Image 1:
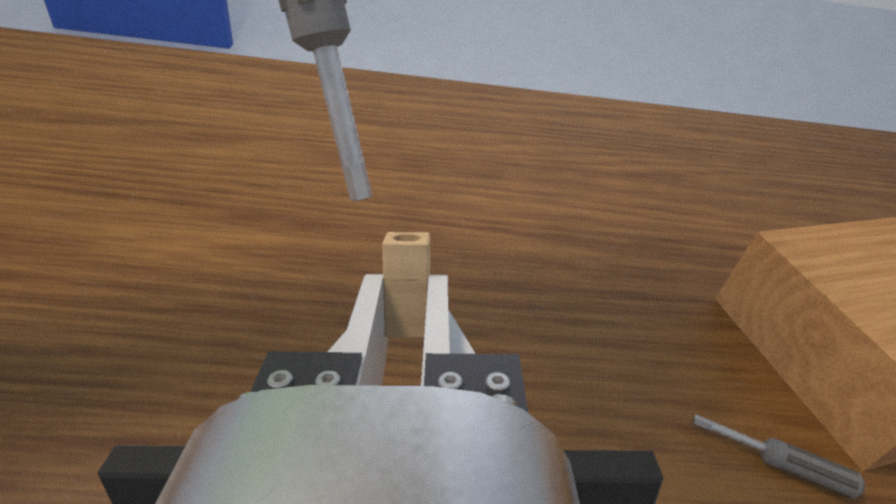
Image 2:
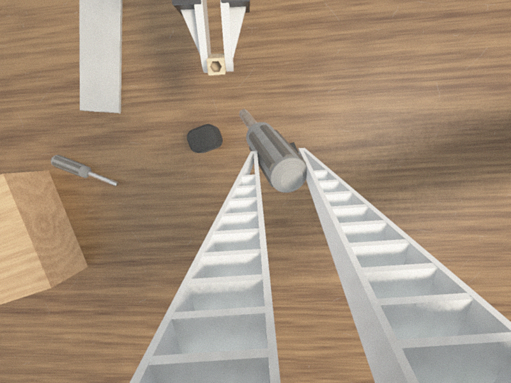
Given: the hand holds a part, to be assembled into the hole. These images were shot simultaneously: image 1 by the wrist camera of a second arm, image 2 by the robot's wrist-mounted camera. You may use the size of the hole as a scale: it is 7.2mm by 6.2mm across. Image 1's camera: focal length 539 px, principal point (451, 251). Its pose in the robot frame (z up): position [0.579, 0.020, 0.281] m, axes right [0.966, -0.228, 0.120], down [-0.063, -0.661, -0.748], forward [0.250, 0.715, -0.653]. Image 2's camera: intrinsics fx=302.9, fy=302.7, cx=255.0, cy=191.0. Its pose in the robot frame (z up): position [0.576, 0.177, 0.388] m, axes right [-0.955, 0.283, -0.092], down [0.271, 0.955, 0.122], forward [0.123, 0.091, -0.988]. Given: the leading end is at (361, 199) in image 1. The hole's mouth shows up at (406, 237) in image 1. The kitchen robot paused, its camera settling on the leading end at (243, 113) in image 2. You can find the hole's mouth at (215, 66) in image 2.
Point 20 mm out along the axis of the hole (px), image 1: (406, 151)
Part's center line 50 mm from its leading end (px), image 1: (315, 10)
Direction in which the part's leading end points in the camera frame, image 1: [0.19, 0.94, 0.29]
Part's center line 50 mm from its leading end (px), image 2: (263, 140)
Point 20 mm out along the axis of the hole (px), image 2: (213, 72)
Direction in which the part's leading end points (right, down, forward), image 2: [-0.24, -0.49, 0.84]
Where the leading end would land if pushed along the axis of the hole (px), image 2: (243, 112)
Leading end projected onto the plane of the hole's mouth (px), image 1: (362, 209)

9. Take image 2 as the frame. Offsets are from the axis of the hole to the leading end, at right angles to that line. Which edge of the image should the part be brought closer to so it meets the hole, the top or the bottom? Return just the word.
top

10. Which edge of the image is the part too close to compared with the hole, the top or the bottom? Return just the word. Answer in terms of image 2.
bottom

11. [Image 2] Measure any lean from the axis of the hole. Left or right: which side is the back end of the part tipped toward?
Right

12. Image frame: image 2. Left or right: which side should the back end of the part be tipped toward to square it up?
Left

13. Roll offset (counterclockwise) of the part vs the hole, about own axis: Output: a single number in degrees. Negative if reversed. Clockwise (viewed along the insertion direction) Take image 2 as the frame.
21

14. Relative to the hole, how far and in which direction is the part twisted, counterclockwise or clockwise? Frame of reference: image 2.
It's twisted 21° counterclockwise.
